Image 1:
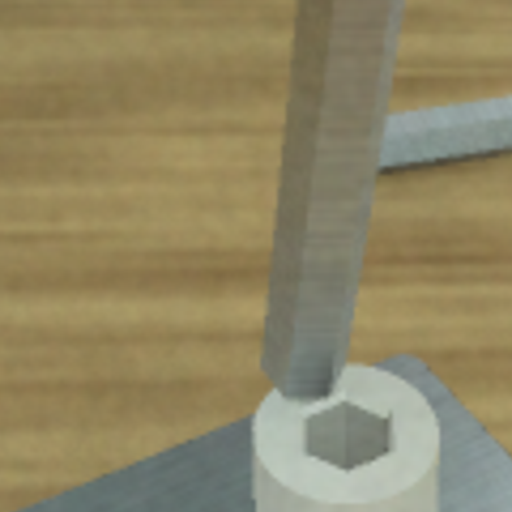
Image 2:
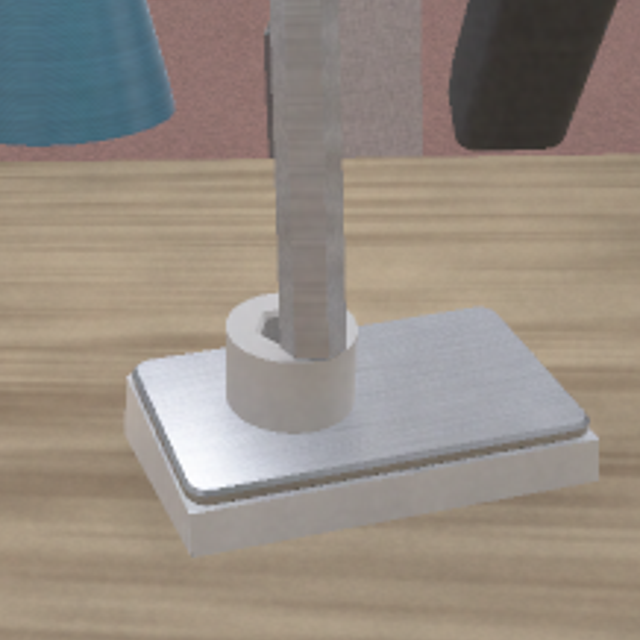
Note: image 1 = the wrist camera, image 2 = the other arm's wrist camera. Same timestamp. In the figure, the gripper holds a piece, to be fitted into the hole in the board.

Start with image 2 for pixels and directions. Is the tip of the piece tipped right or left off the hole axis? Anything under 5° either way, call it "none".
none

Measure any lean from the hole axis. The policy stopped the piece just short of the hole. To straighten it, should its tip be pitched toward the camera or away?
Its tip should be pitched away from the camera.

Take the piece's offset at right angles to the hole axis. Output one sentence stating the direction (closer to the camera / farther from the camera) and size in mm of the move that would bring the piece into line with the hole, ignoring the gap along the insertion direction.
Move it 8 mm farther from the camera.

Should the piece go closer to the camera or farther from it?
Farther

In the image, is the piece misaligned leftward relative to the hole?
No

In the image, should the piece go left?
Yes

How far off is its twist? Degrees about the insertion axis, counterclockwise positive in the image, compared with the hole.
-23
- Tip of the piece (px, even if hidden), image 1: [302, 368]
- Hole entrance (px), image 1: [345, 429]
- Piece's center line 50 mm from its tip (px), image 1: [348, 24]
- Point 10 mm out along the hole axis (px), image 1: [346, 353]
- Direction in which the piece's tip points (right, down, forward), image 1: [-0.07, 0.80, 0.60]
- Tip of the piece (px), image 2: [313, 352]
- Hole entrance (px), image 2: [291, 326]
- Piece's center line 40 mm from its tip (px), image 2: [305, 73]
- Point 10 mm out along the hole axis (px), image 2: [292, 267]
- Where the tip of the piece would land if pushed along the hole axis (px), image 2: [313, 358]
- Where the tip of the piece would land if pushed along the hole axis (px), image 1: [302, 376]
